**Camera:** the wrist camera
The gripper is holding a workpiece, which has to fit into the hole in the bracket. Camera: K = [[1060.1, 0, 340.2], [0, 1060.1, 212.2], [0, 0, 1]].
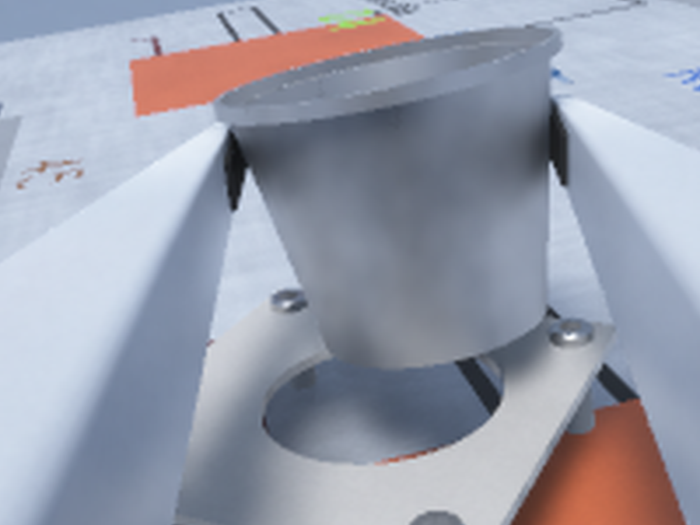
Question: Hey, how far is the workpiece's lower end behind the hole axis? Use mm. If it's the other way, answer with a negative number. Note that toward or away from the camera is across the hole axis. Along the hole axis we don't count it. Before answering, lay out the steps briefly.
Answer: Lower end at (434, 320), hole at (381, 393)
Gap along the axis ≈ 7.3 mm
Pushed straight in, it lands at (440, 366)
Its miss has a component of 19.6 px away from the viewer
Scale that way ≈ 3.57 px/mm
Offset = 19.6 / 3.57 = 5.5 mm
Final answer: 5.5

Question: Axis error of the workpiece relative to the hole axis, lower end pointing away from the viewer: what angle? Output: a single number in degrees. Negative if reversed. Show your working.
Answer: If it were straight, the workpiece would be seen about 63° from end-on
It's seen about 69° from end-on
Its top leans 69 - 63 = 6° away from the viewer, so its lower end points toward the viewer
Final answer: -6

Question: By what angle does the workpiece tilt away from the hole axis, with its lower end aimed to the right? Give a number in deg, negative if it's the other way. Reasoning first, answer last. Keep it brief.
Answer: Lower end at (434, 320)
30 mm back along its center line: (393, 111)
If it were straight, that would be at (409, 113)
The difference has a component of 15.6 px to the left
At about 7.63 px/mm, that's 15.6 / 7.63 = 2.0 mm
Its top leans asin(2.0 / 30) = 4° that way, so its lower end points to the right
Final answer: 4
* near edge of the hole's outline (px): (386, 463)
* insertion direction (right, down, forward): [0.14, 0.93, 0.34]
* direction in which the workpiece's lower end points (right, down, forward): [0.21, 0.95, 0.24]
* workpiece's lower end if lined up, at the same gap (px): (374, 346)
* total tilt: 7°
